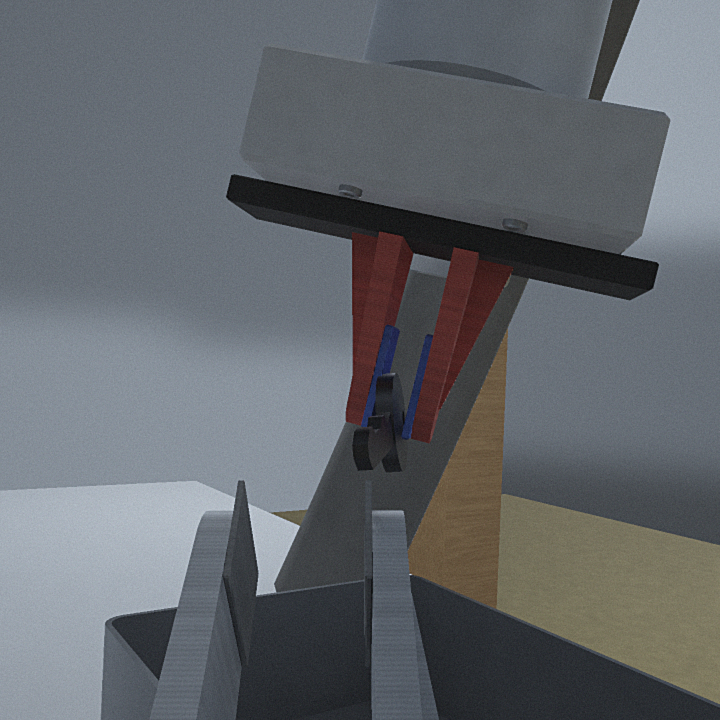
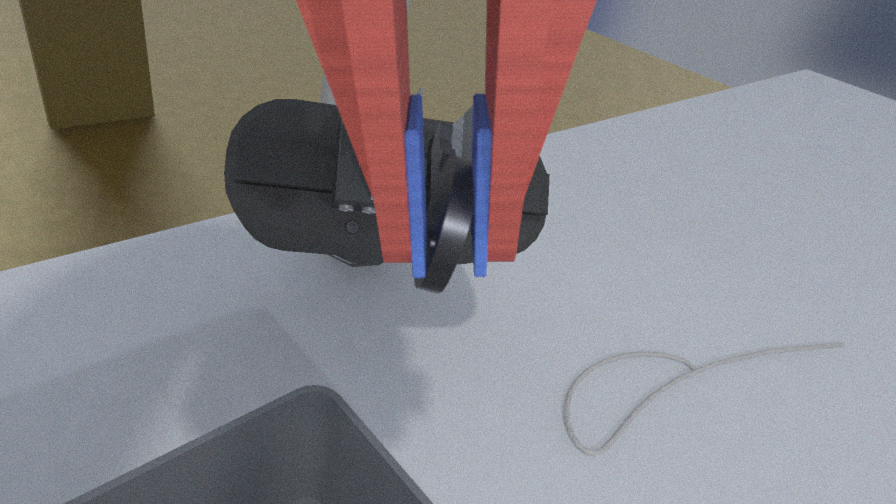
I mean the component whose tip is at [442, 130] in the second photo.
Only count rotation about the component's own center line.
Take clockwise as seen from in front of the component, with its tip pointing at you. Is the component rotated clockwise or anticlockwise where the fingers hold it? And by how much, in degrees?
Anticlockwise, 19°

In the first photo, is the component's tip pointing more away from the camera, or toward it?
Toward

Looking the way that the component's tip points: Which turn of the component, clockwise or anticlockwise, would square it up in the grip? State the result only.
Anticlockwise

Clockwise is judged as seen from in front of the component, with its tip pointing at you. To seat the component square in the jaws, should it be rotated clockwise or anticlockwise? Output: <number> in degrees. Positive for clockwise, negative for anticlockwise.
19

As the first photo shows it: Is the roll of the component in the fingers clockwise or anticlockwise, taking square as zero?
Anticlockwise
